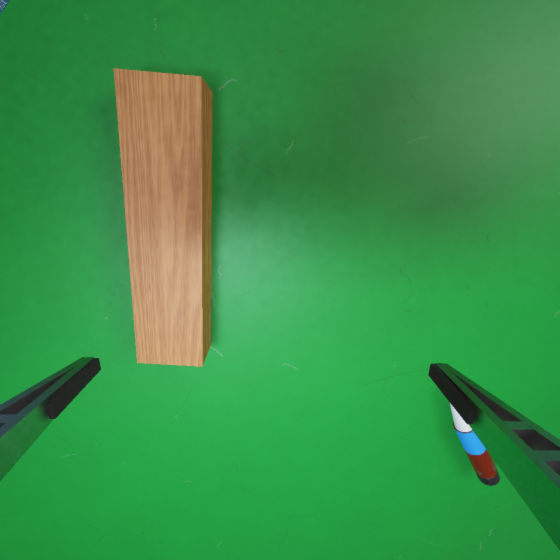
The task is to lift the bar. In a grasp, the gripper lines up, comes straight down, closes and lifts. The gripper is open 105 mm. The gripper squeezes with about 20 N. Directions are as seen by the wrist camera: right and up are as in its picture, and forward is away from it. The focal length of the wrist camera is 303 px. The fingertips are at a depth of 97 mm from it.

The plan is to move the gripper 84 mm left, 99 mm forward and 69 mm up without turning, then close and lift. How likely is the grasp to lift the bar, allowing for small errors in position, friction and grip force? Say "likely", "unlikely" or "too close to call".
likely
